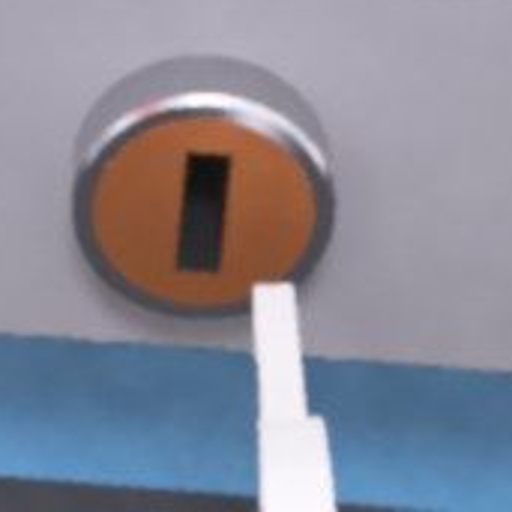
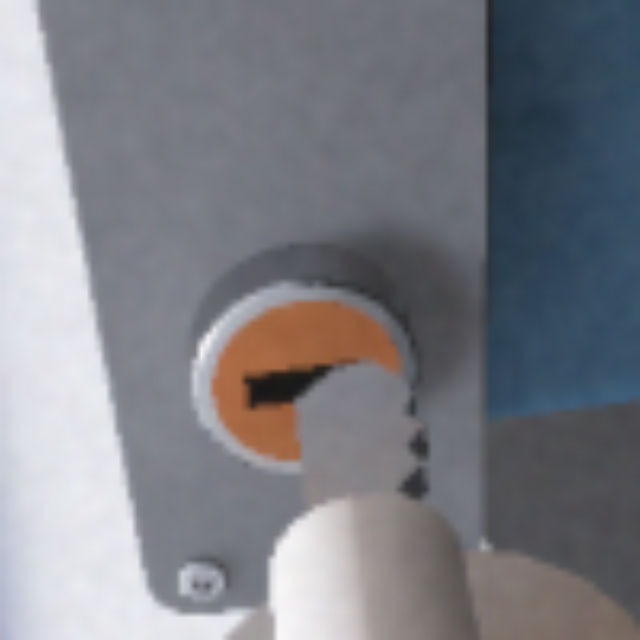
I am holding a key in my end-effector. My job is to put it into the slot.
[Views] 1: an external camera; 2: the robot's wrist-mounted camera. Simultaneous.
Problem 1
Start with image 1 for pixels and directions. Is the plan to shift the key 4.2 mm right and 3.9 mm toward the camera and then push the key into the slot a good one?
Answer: No. That move goes the wrong way. Tilt the key's tail end 2.3° away from the camera, pivoting on its tip. Roll it 7.6° clockwise, as seen from its tail end. Shift the key 4.2 mm left and 3.9 mm toward the camera. Then push it straight in.
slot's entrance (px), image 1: (203, 212)
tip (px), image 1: (273, 319)
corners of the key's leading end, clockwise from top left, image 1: (253, 302), (291, 301), (292, 335), (255, 337)
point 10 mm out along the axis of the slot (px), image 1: (207, 297)
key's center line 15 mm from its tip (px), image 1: (285, 452)
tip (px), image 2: (355, 378)
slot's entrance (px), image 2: (306, 384)
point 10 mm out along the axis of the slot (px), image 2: (320, 458)
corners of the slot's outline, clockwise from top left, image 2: (243, 375), (366, 358), (368, 392), (247, 408)
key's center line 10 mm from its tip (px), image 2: (368, 459)
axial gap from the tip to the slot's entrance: 7.2 mm
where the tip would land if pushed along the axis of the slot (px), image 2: (344, 326)
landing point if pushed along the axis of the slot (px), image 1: (268, 258)
